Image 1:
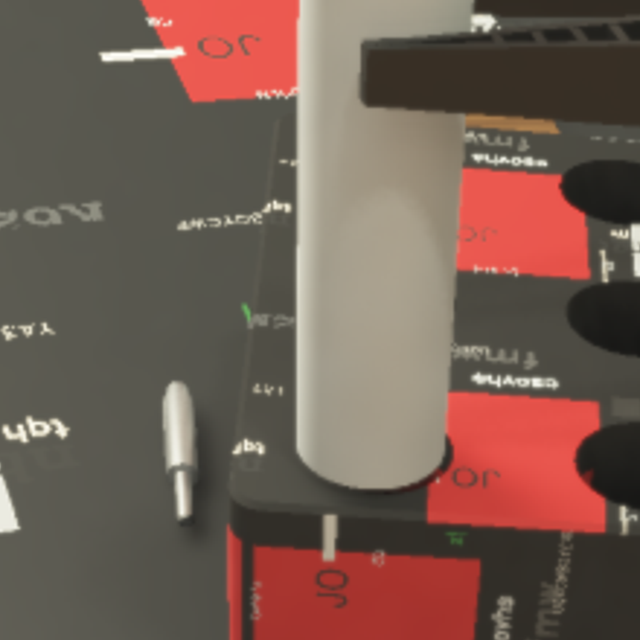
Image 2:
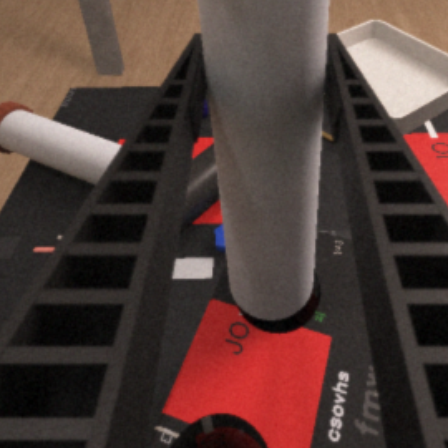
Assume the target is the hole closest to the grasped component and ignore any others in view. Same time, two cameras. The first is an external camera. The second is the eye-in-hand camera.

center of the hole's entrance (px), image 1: [378, 447]
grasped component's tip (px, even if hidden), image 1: [370, 447]
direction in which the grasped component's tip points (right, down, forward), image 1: [-0.11, 0.70, 0.71]
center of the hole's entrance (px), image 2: [277, 289]
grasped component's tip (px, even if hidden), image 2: [271, 279]
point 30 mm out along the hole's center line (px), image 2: [277, 233]
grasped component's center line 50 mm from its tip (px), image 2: [268, 175]
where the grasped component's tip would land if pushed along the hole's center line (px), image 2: [271, 282]
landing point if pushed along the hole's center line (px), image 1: [370, 455]
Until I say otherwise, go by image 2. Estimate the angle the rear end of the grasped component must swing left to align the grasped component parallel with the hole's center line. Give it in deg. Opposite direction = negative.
-1
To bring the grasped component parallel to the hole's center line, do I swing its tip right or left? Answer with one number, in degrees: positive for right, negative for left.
-1
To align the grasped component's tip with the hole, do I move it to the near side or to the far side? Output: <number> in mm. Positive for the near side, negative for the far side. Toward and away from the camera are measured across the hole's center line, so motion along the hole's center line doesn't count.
2
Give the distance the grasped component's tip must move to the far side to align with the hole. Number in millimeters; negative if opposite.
-2
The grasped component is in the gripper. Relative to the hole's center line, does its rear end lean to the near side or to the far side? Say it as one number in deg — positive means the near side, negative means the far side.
-1
